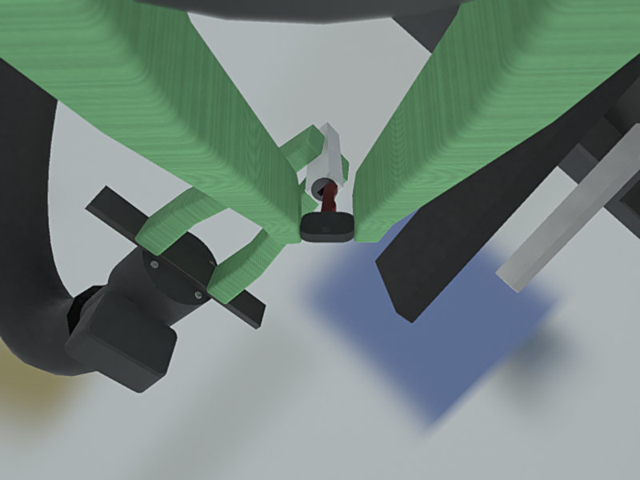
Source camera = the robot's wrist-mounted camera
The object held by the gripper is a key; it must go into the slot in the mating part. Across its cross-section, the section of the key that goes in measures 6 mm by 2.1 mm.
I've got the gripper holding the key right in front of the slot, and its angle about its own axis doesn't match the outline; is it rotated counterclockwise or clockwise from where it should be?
It's rotated 41° clockwise from where it should be.

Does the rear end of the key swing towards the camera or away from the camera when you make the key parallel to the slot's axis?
away

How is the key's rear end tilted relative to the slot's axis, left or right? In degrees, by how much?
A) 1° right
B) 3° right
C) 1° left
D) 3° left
D

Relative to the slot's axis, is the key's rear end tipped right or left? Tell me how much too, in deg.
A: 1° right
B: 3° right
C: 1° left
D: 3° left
D

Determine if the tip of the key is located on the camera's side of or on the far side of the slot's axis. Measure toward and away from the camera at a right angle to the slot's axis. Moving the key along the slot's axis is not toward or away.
camera's side

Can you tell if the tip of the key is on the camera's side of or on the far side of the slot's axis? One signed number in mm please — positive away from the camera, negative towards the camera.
-3

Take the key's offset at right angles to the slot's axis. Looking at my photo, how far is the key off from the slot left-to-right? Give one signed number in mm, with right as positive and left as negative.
+3 mm

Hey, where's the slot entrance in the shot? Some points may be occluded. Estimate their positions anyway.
(324, 189)

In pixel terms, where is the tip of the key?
(331, 185)

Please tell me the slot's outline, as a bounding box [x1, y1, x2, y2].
[316, 183, 332, 196]

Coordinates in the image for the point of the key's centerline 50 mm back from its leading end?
(326, 237)

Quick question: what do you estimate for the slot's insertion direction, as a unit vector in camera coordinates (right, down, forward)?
[0.00, -0.57, 0.82]

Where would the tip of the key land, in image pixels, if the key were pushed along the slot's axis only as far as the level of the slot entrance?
(331, 184)
